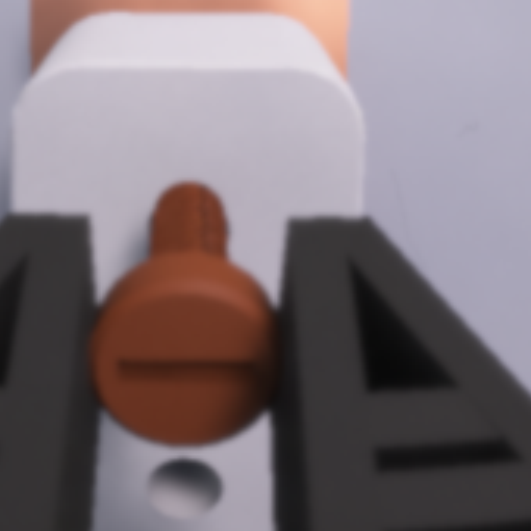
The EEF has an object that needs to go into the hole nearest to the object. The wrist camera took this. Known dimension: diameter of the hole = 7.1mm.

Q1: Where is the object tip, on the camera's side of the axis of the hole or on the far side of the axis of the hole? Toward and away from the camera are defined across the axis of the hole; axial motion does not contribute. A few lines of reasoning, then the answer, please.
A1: Tip at x=188, y=213, hole at x=188, y=232
Gap along the axis ≈ 2.1 mm
Pushed straight in, it lands at x=189, y=204
Its miss has a component of 27.6 px towards the camera
Scale that way ≈ 11.03 px/mm
Offset = 27.6 / 11.03 = 2.5 mm
So: camera's side
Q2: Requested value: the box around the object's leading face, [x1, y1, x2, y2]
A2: [153, 180, 223, 245]
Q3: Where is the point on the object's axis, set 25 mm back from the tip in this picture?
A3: x=186, y=351
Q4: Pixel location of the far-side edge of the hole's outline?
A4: x=187, y=270
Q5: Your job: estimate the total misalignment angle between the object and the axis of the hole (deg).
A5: 0 degrees
